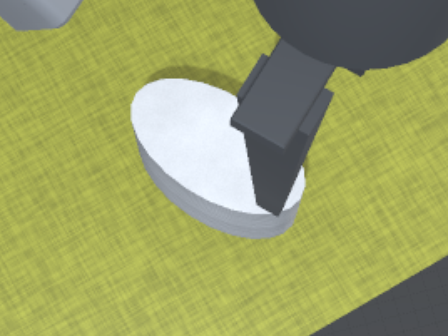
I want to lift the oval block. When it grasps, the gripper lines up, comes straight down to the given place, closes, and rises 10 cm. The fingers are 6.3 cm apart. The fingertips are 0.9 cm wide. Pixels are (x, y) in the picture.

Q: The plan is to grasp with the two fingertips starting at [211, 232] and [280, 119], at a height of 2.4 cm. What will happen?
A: It's held firmly, and lifts cleanly.
